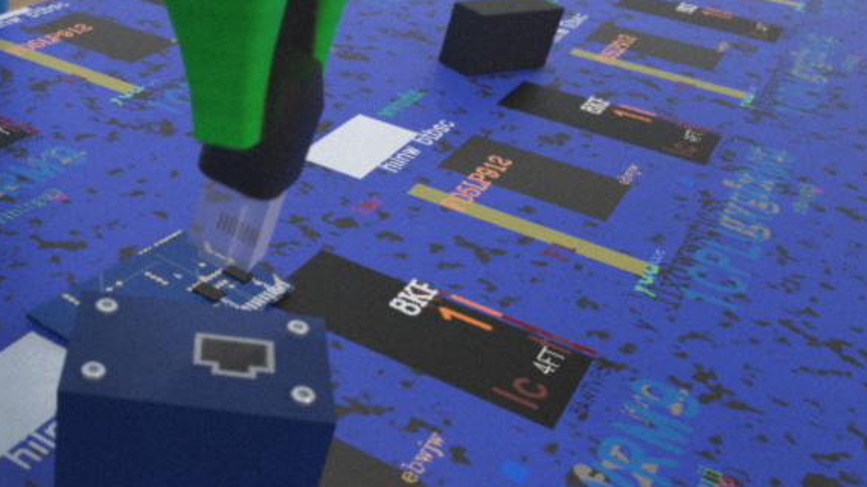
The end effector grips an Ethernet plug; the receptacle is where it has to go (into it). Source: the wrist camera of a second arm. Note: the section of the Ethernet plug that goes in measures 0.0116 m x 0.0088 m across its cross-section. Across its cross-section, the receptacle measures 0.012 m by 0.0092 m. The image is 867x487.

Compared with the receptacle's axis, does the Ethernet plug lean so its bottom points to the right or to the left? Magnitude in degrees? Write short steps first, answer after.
Bottom at (225, 249)
30 mm back along its center line: (275, 82)
If it were straight, that would be at (254, 70)
The difference has a component of 22.5 px to the right
At about 6.98 px/mm, that's 22.5 / 6.98 = 3.2 mm
Its rear end leans asin(3.2 / 30) = 6° that way, so its bottom points to the left
Answer: 6° left

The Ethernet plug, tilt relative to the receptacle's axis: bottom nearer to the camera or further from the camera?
further

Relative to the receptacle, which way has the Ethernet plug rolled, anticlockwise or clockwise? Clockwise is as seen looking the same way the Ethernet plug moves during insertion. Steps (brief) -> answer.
Across its bottom, its midline runs from (196, 233) to (255, 264)
Matched to the receptacle, that would run from (191, 242) to (259, 255)
So it's rolled about 27° clockwise
Answer: clockwise
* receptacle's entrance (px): (234, 352)
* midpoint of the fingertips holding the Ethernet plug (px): (259, 123)
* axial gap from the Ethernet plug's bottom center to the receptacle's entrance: 20.9 mm
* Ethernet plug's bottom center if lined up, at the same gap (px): (252, 252)
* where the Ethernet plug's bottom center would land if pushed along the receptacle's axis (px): (209, 349)
